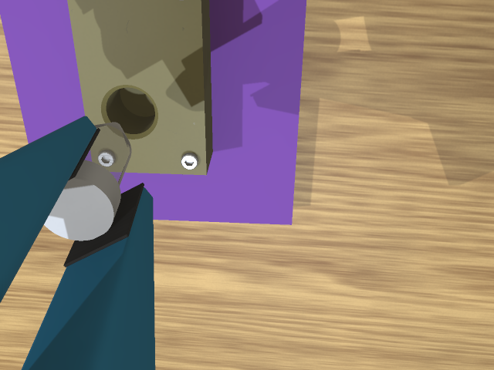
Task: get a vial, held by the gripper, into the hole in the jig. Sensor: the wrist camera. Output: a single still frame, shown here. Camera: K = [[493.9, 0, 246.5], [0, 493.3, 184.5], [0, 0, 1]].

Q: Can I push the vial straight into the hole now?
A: No. Tilt the vial's rear end 4° left and 4° up in the image, pivoting on its leading end. Shift the vial 2 mm left and 4 mm down in the image. Then slide it straight in.
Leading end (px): [115, 127]
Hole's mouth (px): [129, 112]
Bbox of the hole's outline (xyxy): [104, 88, 154, 135]
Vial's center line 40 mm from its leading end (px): [75, 209]
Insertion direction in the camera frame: [0.05, -0.48, 0.88]
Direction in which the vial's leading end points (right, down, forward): [-0.01, -0.54, 0.84]
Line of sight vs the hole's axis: 26°
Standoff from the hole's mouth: 21 mm
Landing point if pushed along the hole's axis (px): [134, 102]
